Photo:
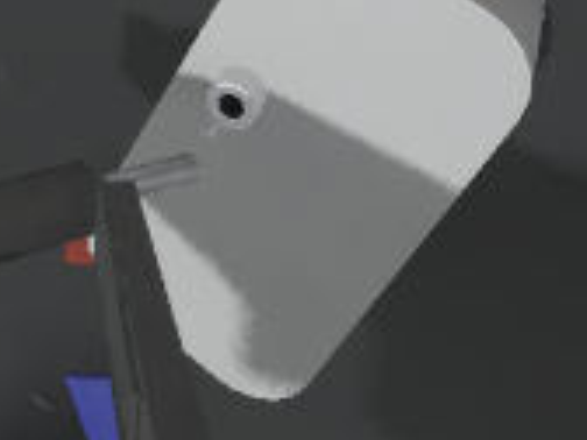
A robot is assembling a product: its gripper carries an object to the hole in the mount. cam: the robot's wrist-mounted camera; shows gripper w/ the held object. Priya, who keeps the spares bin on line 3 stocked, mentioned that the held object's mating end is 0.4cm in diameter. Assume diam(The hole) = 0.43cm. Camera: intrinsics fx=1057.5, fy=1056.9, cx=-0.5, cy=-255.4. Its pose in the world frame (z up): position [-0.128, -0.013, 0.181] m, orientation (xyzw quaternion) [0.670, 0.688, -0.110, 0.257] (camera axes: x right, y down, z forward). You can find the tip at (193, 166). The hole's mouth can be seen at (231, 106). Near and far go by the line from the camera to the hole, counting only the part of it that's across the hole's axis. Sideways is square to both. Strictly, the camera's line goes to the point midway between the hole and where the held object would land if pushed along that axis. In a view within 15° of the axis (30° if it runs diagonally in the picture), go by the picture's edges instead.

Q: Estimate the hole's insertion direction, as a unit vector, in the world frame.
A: [0.00, 0.00, -1.00]
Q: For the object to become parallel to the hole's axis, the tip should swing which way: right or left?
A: left
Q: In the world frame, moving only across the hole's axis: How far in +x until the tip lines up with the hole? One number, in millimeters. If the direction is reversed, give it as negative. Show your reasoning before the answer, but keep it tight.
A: Move right ≈ -0.3 mm, along [0.45, 0.89, 0.00]
Move away from the camera ≈ 2.6 mm, along [0.89, -0.45, 0.00]
x: -0.3 × 0.45 + 2.6 × 0.89 = 2.2 mm
Answer: 2.2
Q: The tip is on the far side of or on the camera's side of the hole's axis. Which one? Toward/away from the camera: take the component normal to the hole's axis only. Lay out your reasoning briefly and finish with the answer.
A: Tip at (193, 166), hole at (231, 106)
Gap along the axis ≈ 20.7 mm
Pushed straight in, it lands at (239, 95)
Its miss has a component of 13.7 px towards the camera
Scale that way ≈ 5.36 px/mm
Offset = 13.7 / 5.36 = 2.6 mm
Answer: camera's side
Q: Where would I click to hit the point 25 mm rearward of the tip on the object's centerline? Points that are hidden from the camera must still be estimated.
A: (38, 210)
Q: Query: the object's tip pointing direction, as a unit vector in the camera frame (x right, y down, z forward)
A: [0.88, -0.03, 0.48]
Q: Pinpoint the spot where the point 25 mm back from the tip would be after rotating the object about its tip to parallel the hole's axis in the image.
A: (121, 277)
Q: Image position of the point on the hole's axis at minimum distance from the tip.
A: (184, 177)
